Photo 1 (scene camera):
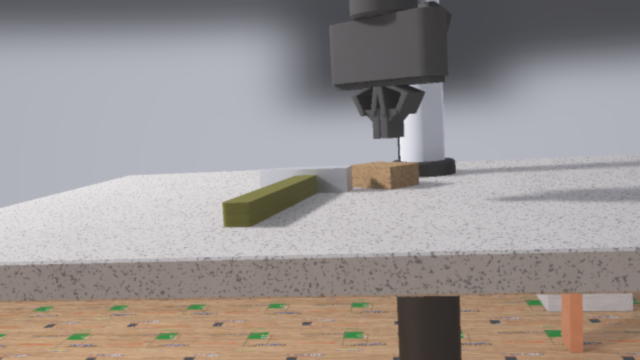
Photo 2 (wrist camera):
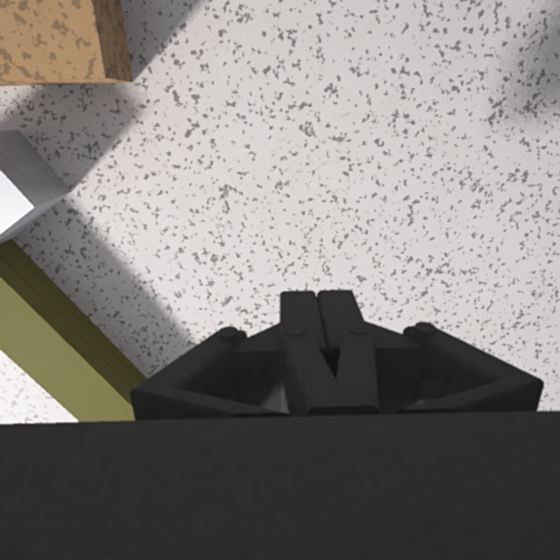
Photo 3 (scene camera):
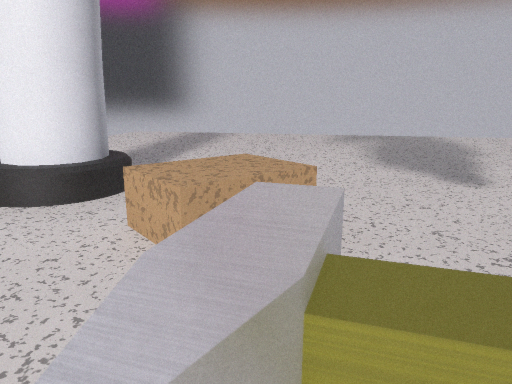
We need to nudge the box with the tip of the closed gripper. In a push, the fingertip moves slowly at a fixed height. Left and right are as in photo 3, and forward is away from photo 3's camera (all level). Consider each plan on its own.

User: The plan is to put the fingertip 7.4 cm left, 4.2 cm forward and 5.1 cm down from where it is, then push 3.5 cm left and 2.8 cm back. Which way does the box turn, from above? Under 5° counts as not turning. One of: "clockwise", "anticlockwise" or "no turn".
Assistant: clockwise

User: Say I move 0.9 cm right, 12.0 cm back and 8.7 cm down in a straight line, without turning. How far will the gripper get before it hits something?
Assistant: About 10.3 cm

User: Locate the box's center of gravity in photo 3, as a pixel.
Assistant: (221, 196)

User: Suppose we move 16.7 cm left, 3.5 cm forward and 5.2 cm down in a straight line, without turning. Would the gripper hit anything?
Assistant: Yes.

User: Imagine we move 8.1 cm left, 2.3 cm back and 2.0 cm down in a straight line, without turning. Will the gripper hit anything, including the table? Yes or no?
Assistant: No

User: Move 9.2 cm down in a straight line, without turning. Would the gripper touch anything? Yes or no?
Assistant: Yes
